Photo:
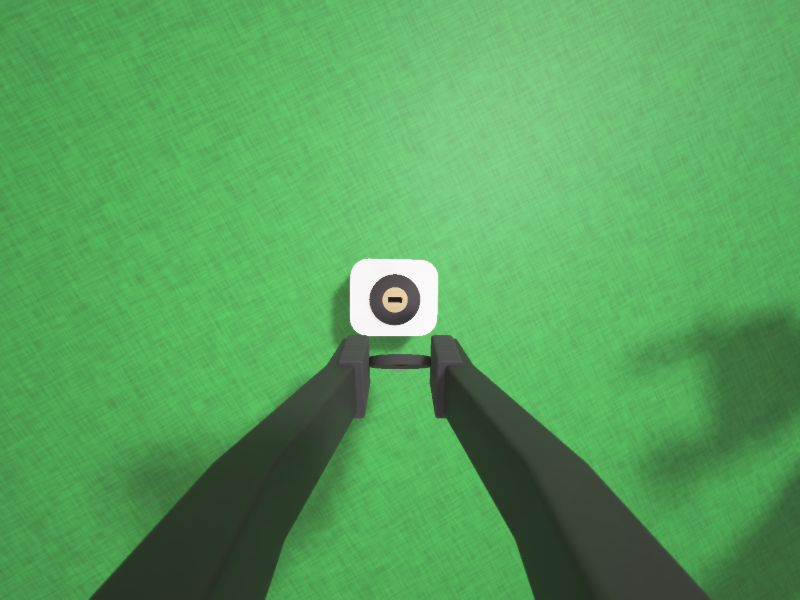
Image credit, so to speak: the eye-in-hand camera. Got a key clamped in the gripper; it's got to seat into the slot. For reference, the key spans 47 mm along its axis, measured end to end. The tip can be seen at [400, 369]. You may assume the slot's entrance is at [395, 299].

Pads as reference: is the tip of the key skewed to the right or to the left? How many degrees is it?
0°
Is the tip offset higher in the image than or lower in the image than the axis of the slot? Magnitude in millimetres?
lower, 33 mm
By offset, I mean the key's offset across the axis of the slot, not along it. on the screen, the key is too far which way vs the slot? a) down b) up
a
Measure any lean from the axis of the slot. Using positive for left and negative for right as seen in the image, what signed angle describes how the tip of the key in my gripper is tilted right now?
-6°
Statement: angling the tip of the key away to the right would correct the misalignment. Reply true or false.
false
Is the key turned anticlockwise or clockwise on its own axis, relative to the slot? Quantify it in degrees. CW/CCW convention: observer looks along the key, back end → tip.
0°
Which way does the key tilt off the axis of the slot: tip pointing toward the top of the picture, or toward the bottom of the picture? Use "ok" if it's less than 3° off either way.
down
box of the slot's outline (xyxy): [387, 297, 402, 302]
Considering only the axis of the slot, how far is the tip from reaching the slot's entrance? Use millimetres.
Can't tell exactly from nearly end-on: probably 0 to 16 mm. A look from the side would help.
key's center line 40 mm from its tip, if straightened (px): [411, 399]
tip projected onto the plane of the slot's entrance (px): [397, 363]
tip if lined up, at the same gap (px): [397, 301]
